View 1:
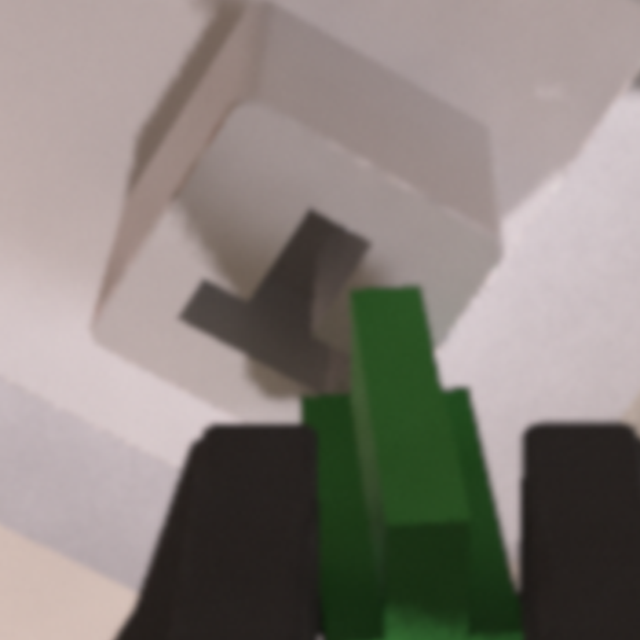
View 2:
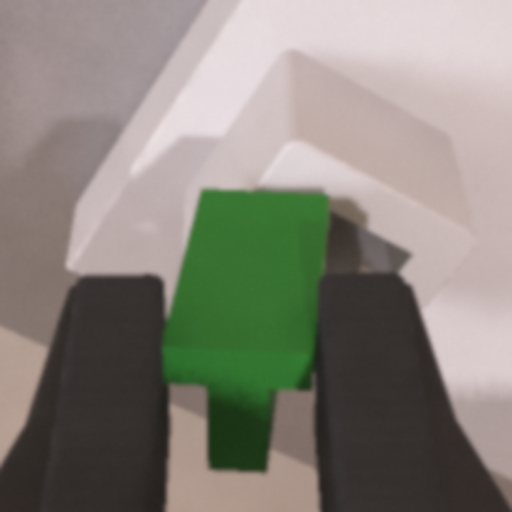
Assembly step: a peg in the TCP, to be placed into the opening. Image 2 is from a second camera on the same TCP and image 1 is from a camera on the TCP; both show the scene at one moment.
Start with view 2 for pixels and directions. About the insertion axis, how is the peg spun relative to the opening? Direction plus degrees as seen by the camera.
CCW 31°
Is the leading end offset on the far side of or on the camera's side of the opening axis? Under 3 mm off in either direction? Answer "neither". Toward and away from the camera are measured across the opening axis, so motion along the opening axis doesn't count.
camera's side
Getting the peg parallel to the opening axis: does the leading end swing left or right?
left
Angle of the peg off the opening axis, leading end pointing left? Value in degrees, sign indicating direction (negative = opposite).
-5
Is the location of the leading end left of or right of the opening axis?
left
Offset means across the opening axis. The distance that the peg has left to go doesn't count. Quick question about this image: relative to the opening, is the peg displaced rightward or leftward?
It's displaced leftward.
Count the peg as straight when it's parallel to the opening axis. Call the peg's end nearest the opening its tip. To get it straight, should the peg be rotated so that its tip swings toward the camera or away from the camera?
Toward the camera
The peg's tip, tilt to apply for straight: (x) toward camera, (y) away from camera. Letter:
x
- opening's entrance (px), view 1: (296, 293)
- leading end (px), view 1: (385, 361)
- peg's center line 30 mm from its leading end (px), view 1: (421, 573)
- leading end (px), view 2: (264, 246)
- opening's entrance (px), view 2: (327, 271)
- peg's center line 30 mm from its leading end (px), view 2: (240, 390)
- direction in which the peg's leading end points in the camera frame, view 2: [0.05, -0.51, 0.86]
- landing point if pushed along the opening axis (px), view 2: (264, 235)
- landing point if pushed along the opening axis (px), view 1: (385, 347)
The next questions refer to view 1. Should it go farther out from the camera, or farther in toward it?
Farther in toward the camera, 5.0 mm.
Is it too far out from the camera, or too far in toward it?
Too far out from the camera, 5.0 mm.
